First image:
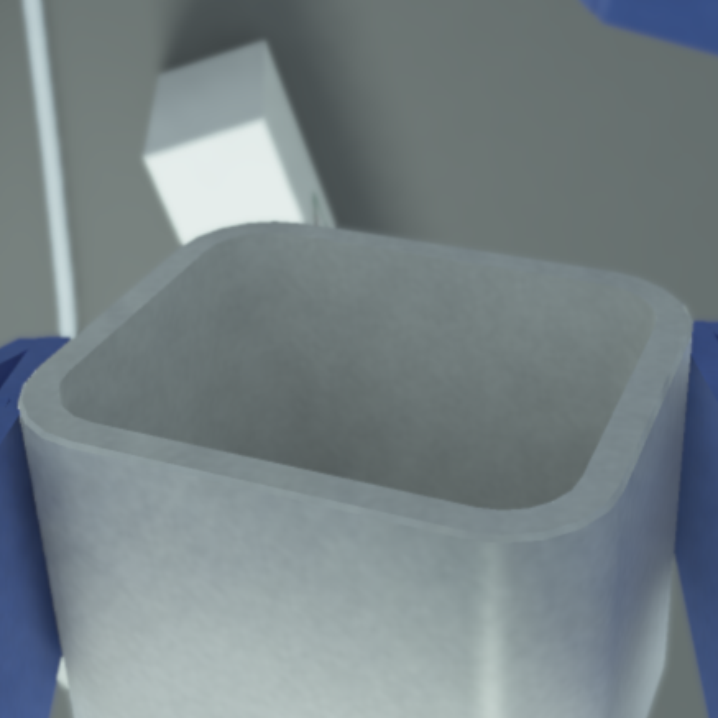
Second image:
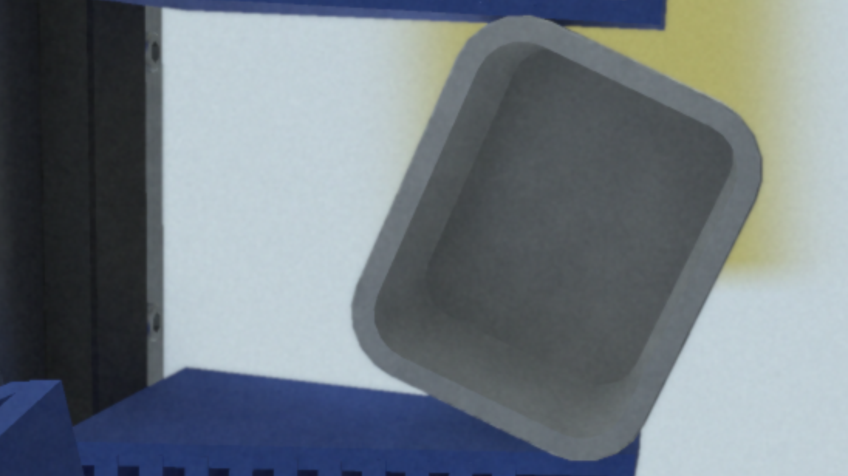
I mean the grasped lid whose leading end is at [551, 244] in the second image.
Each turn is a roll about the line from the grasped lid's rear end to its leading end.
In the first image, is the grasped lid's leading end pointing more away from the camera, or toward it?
Toward
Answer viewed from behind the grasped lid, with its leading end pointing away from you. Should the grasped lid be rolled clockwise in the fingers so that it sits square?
Yes
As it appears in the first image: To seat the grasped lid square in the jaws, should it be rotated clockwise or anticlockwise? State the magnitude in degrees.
Anticlockwise, 22°
